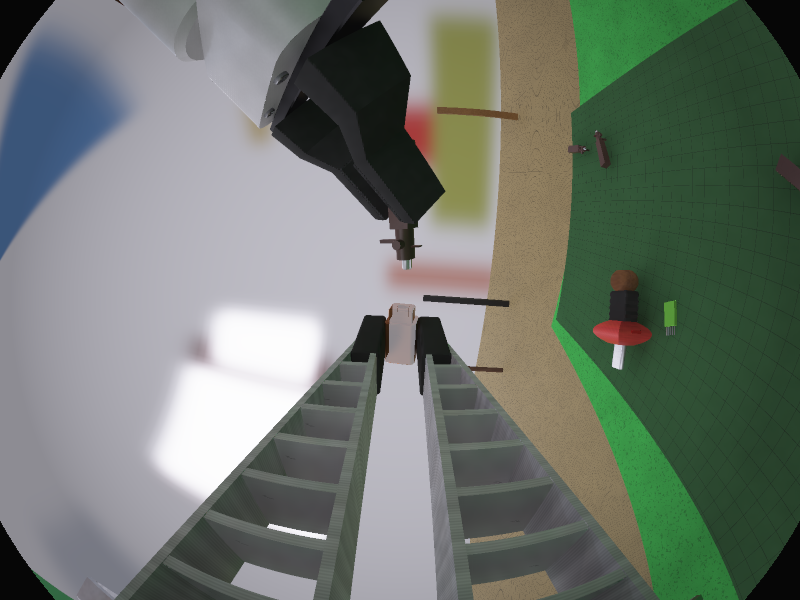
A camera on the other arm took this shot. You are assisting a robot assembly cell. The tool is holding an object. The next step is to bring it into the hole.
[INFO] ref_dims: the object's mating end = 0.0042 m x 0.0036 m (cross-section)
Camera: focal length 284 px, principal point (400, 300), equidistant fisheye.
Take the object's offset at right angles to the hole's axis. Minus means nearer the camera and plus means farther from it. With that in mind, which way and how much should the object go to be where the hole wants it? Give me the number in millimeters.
-6.3 mm
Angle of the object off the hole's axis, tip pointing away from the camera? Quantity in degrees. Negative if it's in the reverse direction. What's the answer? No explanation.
-1
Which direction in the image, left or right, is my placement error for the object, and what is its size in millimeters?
Right, 1.4 mm
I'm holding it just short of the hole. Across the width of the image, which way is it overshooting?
To the right.
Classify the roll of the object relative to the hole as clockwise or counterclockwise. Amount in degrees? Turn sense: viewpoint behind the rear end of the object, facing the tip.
Unclear from this view: somewhere between 42° clockwise and 4° counterclockwise. A closer look or another angle would help.
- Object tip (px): (406, 269)
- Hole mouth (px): (402, 306)
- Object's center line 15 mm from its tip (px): (404, 233)
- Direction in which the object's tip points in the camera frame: [0.06, 0.95, 0.30]
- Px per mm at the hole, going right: 2.4
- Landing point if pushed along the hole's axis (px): (405, 301)
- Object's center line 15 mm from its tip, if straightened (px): (407, 233)
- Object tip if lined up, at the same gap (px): (403, 272)
